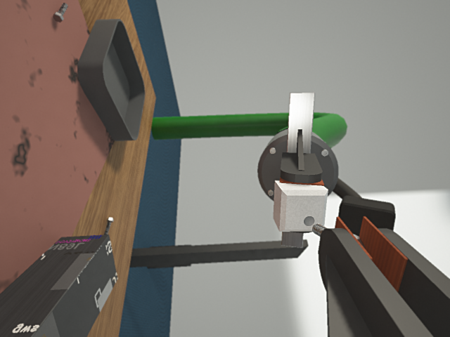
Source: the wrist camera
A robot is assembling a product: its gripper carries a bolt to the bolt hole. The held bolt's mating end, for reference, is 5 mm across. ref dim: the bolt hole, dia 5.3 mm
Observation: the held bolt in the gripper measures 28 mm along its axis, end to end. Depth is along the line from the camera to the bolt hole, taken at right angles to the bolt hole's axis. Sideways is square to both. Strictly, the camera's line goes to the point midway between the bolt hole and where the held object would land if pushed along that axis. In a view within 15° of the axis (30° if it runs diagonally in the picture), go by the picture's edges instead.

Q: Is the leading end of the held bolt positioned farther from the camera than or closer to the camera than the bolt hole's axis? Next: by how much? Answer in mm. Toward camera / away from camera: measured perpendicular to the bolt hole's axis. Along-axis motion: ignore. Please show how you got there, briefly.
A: Tip at (317, 228), bolt hole at (309, 221)
Gap along the axis ≈ 10.3 mm
Pushed straight in, it lands at (309, 218)
Its miss has a component of 1.8 px closer to the camera
Scale that way ≈ 1.88 px/mm
Offset = 1.8 / 1.88 = 1.0 mm
So: 1.0 mm closer
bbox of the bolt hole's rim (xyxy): [303, 216, 314, 226]
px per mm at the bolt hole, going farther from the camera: 1.9
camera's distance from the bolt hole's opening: 13.0 cm
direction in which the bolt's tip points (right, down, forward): [-0.07, 0.00, 1.00]
